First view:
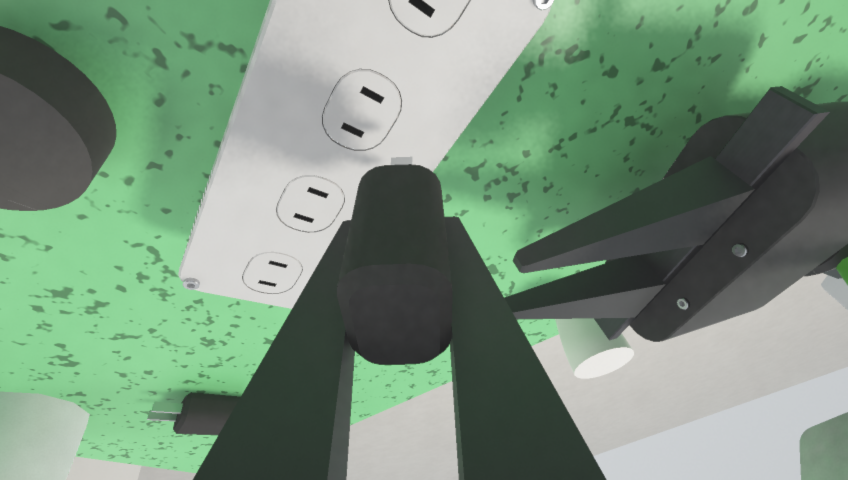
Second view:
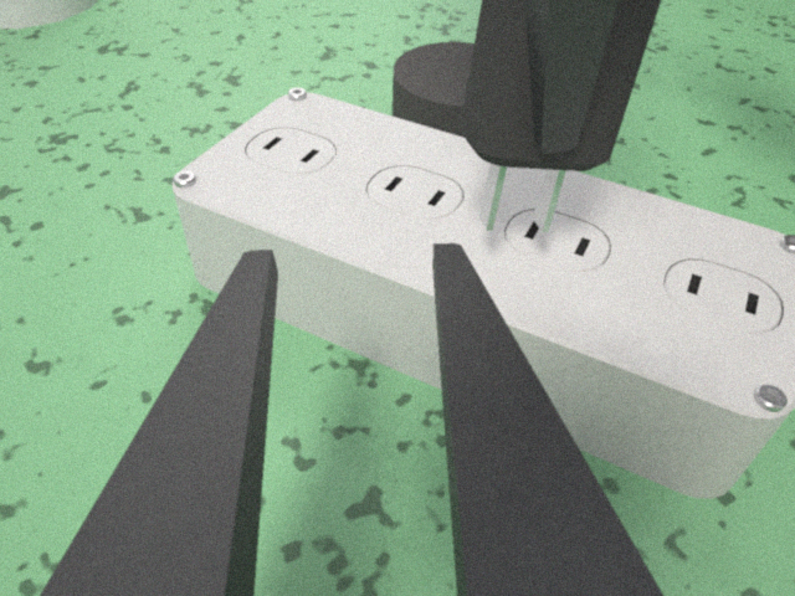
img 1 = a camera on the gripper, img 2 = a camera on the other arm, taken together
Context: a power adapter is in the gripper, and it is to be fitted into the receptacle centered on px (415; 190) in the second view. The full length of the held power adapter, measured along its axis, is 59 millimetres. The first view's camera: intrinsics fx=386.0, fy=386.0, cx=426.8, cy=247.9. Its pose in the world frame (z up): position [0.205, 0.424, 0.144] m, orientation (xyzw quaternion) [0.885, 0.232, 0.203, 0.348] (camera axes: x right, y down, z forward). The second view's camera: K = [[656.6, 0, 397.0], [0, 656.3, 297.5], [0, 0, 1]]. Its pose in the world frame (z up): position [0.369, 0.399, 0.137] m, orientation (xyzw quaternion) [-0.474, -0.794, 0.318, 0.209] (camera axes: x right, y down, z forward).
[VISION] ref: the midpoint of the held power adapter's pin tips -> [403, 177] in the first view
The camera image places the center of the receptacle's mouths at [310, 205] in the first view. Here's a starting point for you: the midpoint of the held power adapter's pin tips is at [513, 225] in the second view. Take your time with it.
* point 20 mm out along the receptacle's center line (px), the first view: [310, 245]
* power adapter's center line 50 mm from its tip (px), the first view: [398, 295]
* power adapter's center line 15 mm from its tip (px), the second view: [528, 162]
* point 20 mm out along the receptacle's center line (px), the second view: [419, 123]
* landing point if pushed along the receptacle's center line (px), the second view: [504, 268]
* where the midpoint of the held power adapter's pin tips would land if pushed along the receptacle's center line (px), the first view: [397, 154]
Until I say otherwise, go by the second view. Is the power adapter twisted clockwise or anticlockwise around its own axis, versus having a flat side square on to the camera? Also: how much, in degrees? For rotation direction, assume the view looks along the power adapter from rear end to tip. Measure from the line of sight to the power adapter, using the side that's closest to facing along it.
anticlockwise, 23°
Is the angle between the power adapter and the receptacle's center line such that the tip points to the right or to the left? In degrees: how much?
left, 4°
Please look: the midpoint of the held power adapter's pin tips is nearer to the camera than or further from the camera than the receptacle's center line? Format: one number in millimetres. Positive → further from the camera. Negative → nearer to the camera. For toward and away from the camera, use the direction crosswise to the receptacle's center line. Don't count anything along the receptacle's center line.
-26.7
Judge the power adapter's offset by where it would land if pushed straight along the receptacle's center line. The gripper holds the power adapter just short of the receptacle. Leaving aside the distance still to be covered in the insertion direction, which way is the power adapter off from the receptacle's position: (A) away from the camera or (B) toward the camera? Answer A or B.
B
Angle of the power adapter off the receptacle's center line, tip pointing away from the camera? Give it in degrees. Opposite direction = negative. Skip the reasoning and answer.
-11
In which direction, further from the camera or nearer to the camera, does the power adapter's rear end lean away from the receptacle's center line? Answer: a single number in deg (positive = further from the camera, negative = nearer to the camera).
+11
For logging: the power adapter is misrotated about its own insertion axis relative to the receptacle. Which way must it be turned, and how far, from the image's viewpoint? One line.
clockwise 35 degrees
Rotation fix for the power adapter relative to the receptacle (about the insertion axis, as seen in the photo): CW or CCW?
CW
